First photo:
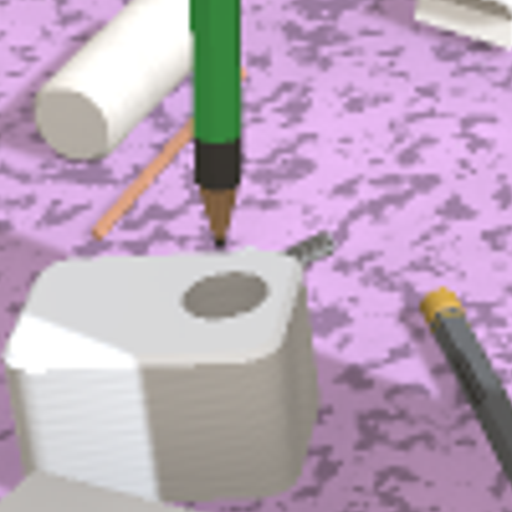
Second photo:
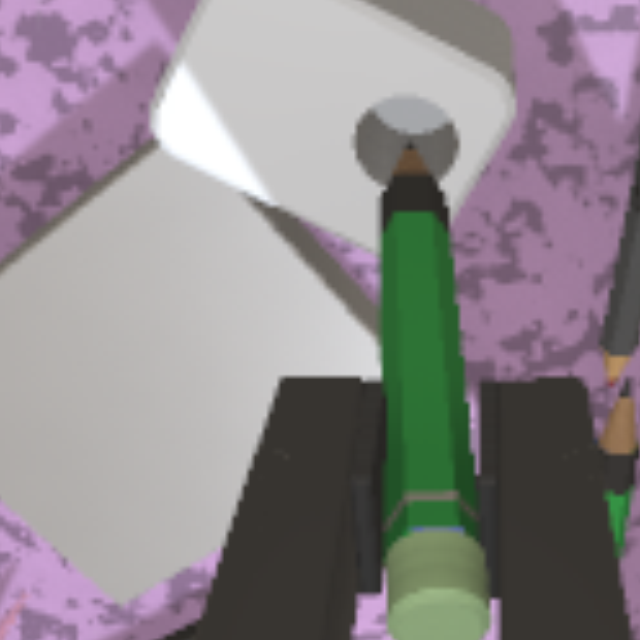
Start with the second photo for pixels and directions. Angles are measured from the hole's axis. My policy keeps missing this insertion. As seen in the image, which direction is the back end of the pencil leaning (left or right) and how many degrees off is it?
Right, 5 degrees
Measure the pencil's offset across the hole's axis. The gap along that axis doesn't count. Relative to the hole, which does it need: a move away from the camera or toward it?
away
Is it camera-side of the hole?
Yes.
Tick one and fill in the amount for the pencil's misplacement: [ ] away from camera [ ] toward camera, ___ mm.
Toward camera, 4 mm
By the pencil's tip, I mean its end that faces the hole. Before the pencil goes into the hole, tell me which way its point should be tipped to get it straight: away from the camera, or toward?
Away
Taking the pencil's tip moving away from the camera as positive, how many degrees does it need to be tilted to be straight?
4°
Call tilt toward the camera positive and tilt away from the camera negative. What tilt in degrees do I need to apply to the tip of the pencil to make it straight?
-4°
